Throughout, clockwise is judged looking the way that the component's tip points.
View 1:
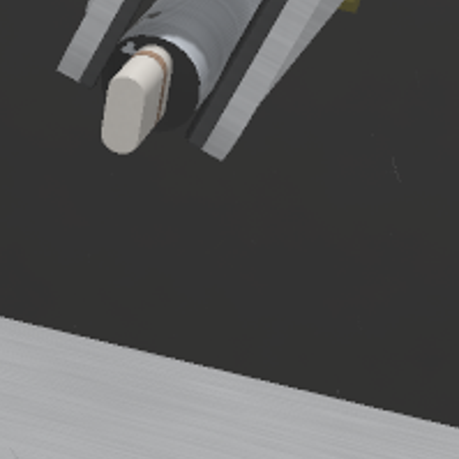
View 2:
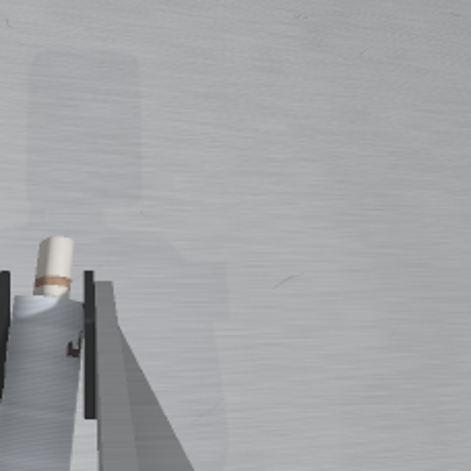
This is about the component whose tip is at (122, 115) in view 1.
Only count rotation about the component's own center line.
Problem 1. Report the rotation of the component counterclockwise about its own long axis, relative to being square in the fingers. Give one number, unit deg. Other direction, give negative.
-19
